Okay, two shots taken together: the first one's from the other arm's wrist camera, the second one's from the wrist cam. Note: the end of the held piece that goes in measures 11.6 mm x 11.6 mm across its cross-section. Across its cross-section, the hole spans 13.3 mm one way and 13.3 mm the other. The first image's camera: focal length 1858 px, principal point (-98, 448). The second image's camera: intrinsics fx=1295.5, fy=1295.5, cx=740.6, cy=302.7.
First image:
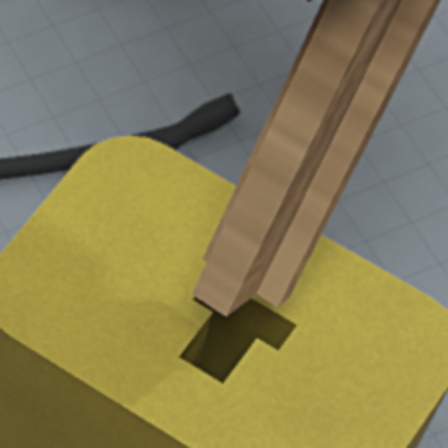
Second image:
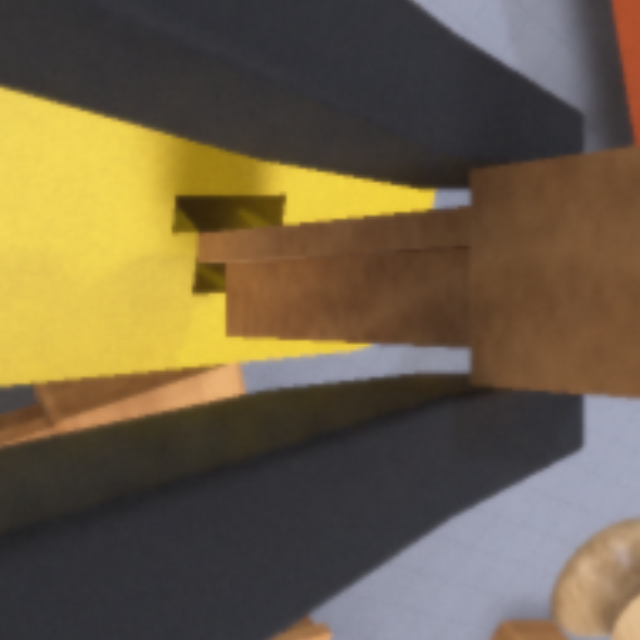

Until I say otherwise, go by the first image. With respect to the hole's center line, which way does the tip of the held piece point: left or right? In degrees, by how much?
Left, 8°
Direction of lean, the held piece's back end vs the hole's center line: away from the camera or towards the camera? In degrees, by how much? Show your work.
If it were straight, the held piece would be seen about 33° from end-on
It's seen about 60° from end-on
Its back end leans 60 - 33 = 27° away from the camera, so its tip points towards the camera
So: Away, 27°
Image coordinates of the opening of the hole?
(227, 334)
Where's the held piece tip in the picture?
(230, 289)
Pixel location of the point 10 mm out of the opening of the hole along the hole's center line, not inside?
(239, 294)
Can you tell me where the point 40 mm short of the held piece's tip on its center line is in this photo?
(365, 10)
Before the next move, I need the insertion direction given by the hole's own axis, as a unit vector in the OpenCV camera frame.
[0.01, 0.45, 0.89]
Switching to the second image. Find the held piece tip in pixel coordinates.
(248, 286)
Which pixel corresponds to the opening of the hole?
(226, 244)
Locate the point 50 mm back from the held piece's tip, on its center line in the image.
(475, 280)
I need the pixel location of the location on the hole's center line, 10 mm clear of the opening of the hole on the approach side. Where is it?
(258, 282)
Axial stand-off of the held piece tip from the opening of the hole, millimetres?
10.3 mm
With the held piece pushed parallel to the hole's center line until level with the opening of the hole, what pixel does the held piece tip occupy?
(215, 246)
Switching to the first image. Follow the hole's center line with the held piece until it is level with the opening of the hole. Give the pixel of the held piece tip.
(218, 330)
